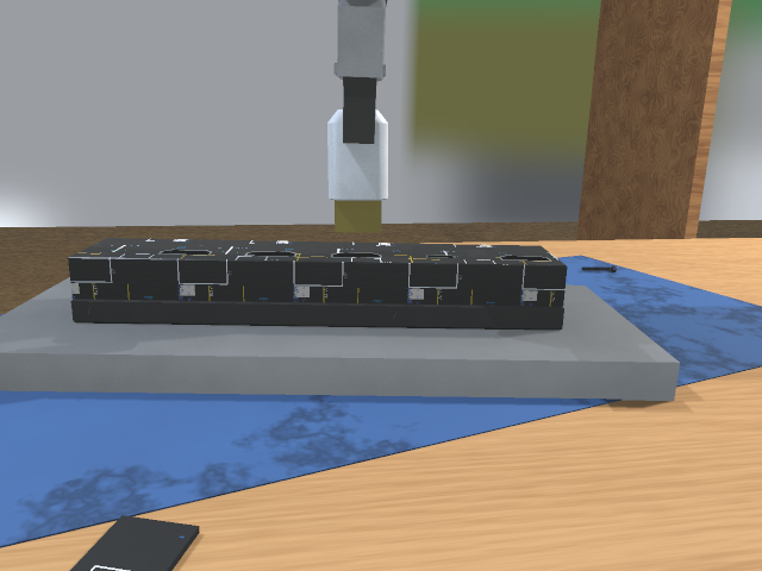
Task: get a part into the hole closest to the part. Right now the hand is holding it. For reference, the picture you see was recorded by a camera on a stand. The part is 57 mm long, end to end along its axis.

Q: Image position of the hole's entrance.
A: [356, 255]
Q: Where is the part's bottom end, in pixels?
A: [358, 231]
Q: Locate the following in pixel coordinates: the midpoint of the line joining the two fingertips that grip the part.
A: [358, 141]
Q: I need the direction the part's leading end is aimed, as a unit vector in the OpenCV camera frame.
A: [0.00, 0.97, 0.24]
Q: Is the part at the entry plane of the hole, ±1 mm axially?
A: No
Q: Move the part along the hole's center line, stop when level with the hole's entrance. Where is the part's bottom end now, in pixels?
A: [358, 254]
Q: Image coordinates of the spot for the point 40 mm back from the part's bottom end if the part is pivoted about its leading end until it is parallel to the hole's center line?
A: [359, 146]
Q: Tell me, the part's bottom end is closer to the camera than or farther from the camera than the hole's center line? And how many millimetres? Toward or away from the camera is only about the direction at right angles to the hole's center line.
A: Unclear from this view: somewhere between 1.0 mm closer and 10.0 mm farther. I'd look again from closer, or from another side.
